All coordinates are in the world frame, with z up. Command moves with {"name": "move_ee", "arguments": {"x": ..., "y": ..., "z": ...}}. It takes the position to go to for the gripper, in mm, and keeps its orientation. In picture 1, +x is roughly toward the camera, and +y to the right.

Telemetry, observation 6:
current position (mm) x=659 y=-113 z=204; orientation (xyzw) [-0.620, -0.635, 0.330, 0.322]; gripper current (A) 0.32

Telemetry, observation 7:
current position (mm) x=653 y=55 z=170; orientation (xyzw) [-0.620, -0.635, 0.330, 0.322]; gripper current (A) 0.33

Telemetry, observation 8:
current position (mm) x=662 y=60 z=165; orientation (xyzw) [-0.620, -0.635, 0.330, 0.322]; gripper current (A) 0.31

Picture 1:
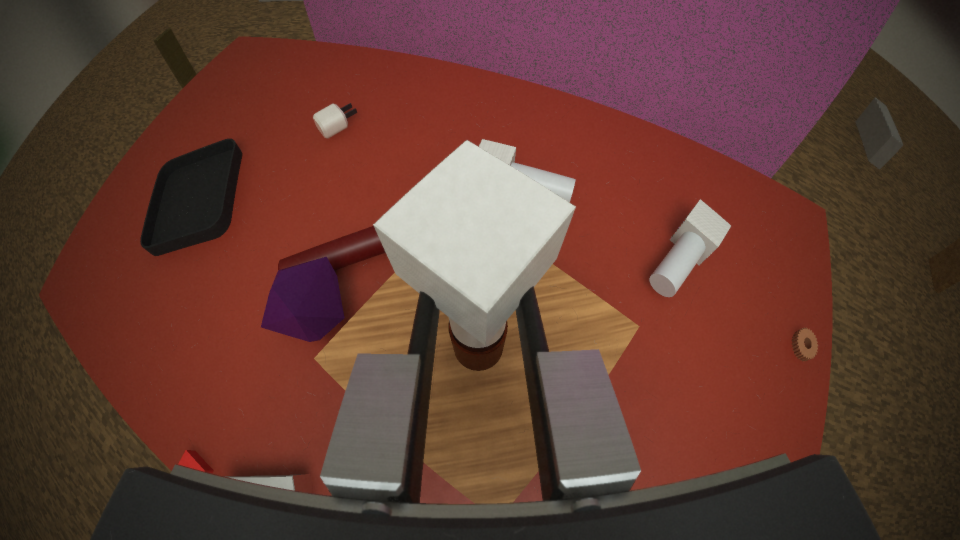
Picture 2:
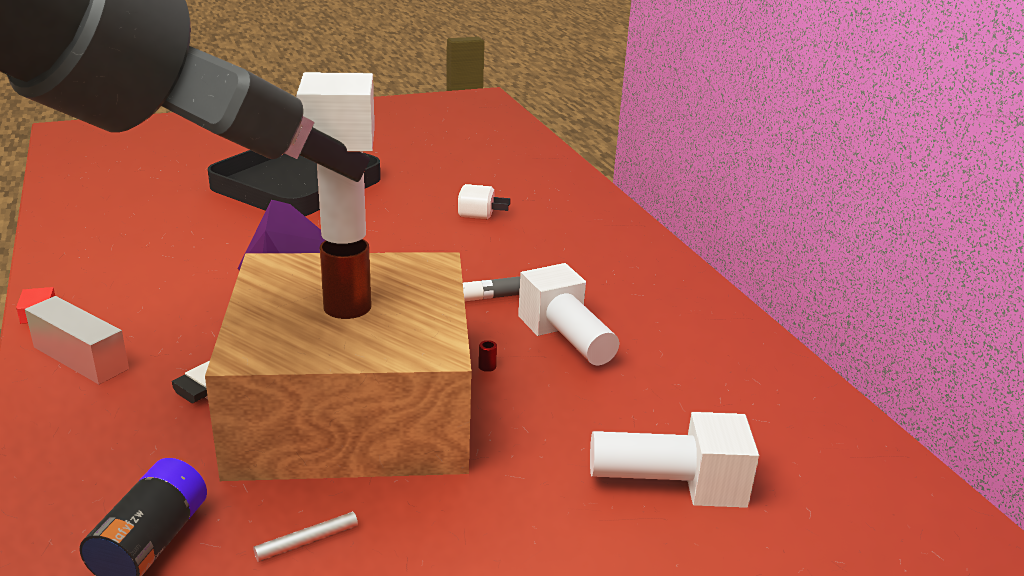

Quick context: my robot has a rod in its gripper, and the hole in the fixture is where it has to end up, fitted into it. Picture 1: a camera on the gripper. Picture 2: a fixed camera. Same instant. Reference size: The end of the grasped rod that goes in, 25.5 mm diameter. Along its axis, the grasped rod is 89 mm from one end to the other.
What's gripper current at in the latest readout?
0.31 A
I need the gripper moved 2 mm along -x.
{"name": "move_ee", "arguments": {"x": 660, "y": 60, "z": 165}}
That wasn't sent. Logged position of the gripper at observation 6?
x=659 y=-113 z=204
